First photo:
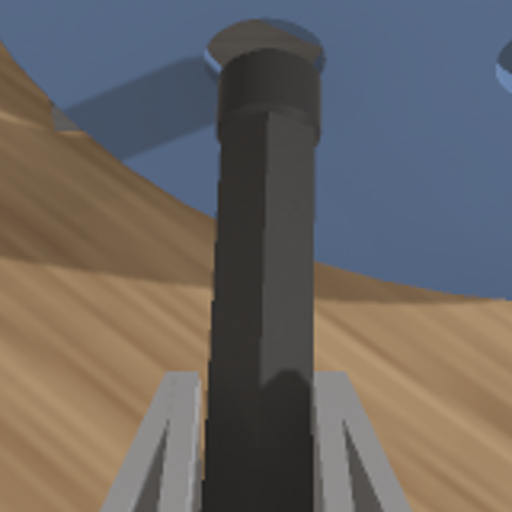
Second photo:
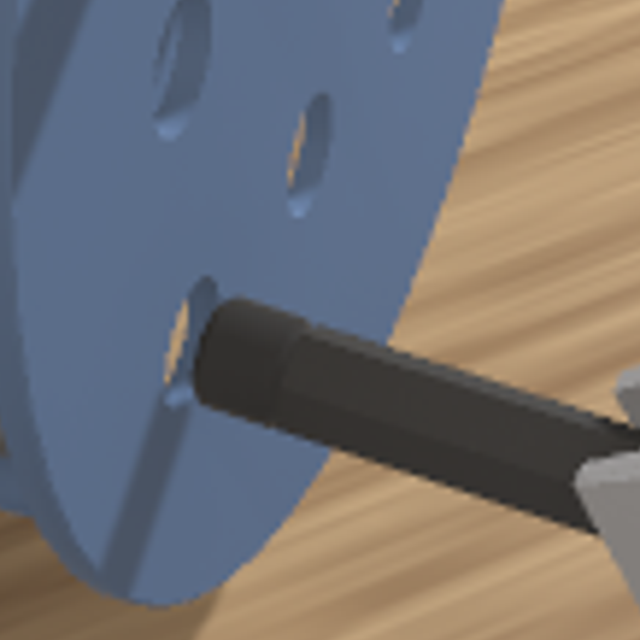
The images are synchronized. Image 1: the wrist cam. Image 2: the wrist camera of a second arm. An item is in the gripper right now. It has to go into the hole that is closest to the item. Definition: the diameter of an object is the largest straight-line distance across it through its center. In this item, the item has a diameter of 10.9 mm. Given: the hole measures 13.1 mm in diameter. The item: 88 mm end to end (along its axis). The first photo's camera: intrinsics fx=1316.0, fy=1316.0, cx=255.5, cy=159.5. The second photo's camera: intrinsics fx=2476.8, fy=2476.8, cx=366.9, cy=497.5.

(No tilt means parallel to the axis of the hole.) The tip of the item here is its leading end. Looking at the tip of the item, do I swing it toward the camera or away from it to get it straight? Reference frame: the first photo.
Away
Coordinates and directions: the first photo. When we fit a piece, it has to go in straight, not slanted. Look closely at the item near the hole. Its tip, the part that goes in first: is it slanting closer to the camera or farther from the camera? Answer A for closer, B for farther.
A
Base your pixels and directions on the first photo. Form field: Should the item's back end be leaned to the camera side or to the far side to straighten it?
The back end should be leaned 4° to the camera side.
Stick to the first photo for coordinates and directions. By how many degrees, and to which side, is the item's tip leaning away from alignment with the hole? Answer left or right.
2 degrees, right
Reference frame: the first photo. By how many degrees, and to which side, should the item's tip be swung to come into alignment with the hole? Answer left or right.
2 degrees, left
